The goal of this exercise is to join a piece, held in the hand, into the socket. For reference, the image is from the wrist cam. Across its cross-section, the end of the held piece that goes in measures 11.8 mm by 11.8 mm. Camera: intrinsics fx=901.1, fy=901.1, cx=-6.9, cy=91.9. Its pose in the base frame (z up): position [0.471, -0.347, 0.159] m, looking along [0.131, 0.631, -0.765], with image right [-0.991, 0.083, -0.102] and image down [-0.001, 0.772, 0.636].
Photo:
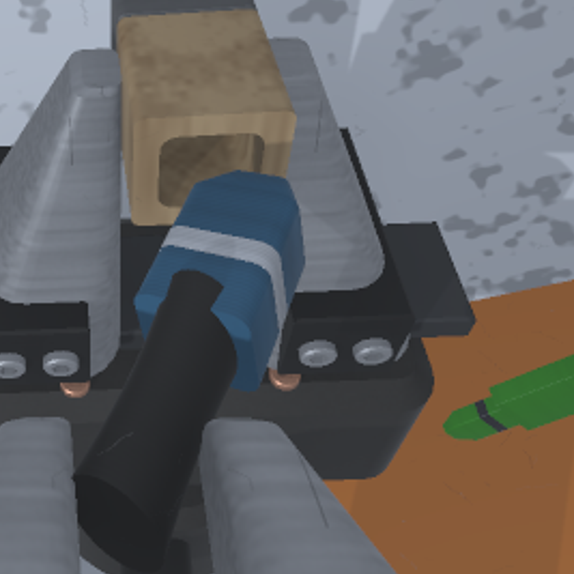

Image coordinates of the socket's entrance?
[209, 171]
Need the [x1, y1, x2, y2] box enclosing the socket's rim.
[157, 132, 266, 208]
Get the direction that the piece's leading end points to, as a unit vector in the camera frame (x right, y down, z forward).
[0.49, -0.61, 0.63]
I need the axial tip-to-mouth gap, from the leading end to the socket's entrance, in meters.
0.0047 m
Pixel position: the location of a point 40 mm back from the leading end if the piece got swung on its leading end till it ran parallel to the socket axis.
[370, 563]
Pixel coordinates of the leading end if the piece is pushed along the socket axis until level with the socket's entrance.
[253, 165]
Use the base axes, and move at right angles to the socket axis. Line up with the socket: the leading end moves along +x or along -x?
+x
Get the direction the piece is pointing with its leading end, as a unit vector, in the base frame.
[-0.40, -0.03, -0.91]
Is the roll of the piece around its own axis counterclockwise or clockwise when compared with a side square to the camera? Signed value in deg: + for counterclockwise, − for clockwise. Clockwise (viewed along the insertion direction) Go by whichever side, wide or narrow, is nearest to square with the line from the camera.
22
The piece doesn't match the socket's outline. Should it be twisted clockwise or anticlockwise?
clockwise
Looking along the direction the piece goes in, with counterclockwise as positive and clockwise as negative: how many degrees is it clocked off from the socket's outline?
12°
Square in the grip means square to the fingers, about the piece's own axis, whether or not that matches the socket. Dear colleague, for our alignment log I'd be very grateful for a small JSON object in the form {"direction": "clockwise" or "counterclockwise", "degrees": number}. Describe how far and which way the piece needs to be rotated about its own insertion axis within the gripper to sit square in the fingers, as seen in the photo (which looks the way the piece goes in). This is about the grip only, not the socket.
{"direction": "clockwise", "degrees": 17}
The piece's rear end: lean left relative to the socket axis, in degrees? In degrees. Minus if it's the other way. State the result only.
28
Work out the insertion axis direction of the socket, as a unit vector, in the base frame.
[0.09, -0.02, -1.00]
